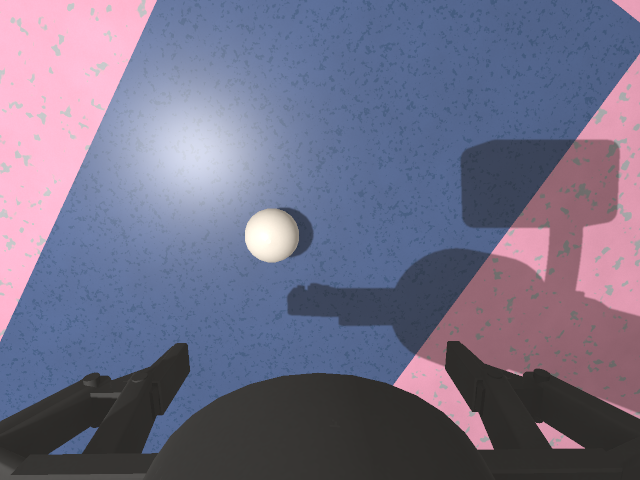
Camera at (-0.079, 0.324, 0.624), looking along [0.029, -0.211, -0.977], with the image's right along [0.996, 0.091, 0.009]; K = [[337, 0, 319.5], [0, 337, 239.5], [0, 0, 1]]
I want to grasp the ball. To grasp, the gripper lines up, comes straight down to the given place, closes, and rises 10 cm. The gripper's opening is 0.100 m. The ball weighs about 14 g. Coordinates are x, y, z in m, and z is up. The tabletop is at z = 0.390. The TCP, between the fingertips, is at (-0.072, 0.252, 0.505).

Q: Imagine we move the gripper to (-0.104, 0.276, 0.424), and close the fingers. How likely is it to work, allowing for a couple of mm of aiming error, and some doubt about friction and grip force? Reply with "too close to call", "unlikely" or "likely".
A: unlikely

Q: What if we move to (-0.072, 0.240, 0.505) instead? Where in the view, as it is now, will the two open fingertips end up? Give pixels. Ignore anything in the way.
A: (189, 386) and (440, 383)

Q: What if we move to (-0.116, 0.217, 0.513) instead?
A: (66, 443) and (325, 440)
